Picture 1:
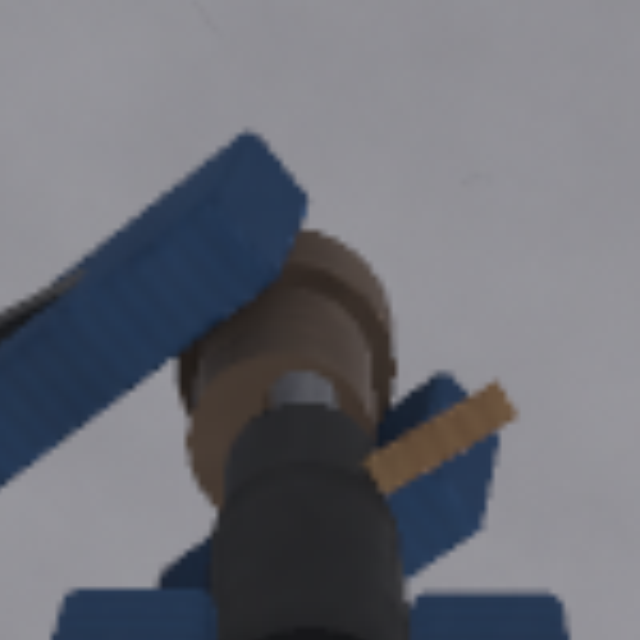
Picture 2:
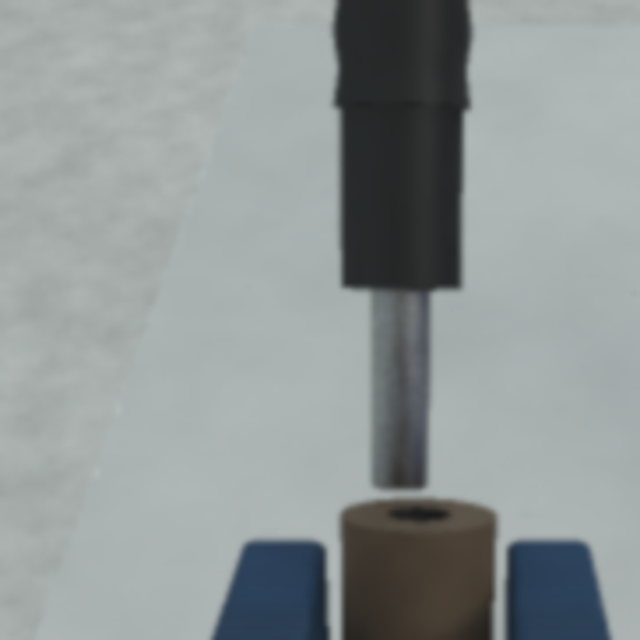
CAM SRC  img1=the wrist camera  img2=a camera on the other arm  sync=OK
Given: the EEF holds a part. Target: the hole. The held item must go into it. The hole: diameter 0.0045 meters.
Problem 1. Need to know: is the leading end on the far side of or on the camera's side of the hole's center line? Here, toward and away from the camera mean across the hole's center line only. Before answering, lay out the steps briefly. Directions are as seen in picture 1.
Picture 1: leading end at (301, 404), hole at (280, 445)
Picture 2: leading end at (399, 486), hole at (419, 514)
Let g be the gap along the axis, d the offset away from picture 1's camera, and s the offset to the right in picture 1
s ≈ 1.1 mm
In picture 1 it looks -2.4 mm out along the axis: 0.31 g + 0.95 d - 0.01 s = -2.4
In picture 2 it looks 1.9 mm out along the axis: 0.98 g - 0.15 d + 0.16 s = 1.9
Solving: g = 1.3 mm, d = -2.9 mm
Answer: camera's side
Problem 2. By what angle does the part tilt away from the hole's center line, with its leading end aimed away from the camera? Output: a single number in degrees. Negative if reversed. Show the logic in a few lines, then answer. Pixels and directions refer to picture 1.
Leading end at (301, 404)
30 mm back along its center line: (306, 585)
If it were straight, that would be at (293, 598)
The difference has a component of 13.4 px towards the camera
At about 19.98 px/mm, that's 13.4 / 19.98 = 0.7 mm
Its back end leans asin(0.7 / 30) = 1° that way, so its leading end points away from the camera
Answer: 1
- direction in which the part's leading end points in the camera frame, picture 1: [-0.04, -0.41, 0.91]
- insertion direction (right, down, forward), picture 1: [-0.01, -0.43, 0.90]
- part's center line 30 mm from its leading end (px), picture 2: (402, 33)
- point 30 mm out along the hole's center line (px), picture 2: (425, 50)
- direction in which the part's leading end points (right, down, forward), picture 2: [-0.02, 0.97, 0.26]
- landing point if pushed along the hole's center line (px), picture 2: (399, 505)
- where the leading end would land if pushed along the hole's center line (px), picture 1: (302, 397)
